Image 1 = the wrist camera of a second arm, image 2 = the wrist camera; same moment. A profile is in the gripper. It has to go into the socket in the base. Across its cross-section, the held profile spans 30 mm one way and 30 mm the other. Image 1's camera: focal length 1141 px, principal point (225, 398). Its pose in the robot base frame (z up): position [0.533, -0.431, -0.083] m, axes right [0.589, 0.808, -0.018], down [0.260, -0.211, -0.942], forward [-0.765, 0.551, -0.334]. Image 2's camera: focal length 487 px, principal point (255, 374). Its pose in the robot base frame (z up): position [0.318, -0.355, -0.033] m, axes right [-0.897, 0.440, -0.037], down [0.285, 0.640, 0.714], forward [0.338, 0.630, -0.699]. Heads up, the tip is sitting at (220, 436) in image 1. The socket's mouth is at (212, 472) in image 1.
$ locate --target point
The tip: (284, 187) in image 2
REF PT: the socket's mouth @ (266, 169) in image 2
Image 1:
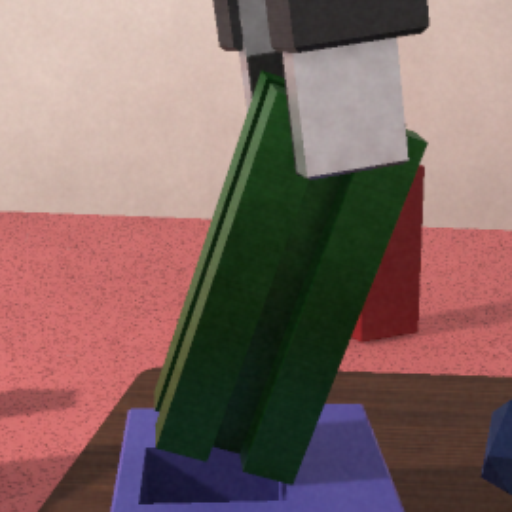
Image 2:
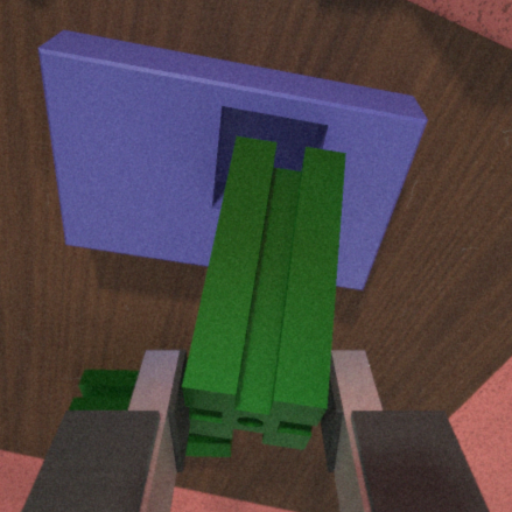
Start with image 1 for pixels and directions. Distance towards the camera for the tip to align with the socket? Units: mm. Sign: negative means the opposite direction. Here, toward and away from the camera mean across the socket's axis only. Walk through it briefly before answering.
Image 1: tip at (220, 436), socket at (212, 472)
Image 2: tip at (284, 187), socket at (266, 169)
Let g be the gap along the axis, d the offset away from image 1's camera, and s the offset to the right in image 1
s ≈ 1.8 mm
In image 1 it looks 7.9 mm out along the axis: 0.92 g + 0.39 d = 7.9
In image 2 it looks 5.6 mm across the axis (right is positive): 0.99 d - 0.12 s = 5.6
Solving: g = 6.1 mm, d = 5.9 mm
=> +5.9

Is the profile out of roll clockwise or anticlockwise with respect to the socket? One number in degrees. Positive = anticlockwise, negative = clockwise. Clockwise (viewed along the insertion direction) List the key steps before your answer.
Across its tip, its midline runs from (154, 418) to (284, 454)
Matched to the socket, that would run from (154, 416) to (284, 455)
So it's rolled about 3° anticlockwise
=> +3

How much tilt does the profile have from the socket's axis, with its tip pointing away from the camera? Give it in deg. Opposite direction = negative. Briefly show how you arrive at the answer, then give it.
If it were straight, the profile would be seen about 69° from end-on
It's seen about 67° from end-on
Its tail end leans 69 - 67 = 2° nearer to the camera, so its tip points further from the camera
=> +2

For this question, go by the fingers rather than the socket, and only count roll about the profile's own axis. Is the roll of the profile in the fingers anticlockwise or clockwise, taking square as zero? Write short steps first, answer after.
Across its tip, its midline runs from (154, 418) to (284, 454)
Square in the fingers, that would run from (155, 420) to (283, 451)
So it's rolled about 4° clockwise
=> Clockwise

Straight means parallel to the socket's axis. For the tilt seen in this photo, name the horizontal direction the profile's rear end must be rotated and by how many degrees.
Left, 19°
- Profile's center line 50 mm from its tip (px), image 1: (297, 223)
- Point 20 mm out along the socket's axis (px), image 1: (210, 385)
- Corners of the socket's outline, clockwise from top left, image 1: (145, 447), (279, 444), (288, 500), (138, 504)
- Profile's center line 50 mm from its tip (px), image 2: (263, 330)
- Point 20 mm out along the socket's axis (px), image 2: (264, 199)
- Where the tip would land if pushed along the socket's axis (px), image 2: (284, 178)
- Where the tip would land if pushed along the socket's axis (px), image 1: (220, 462)
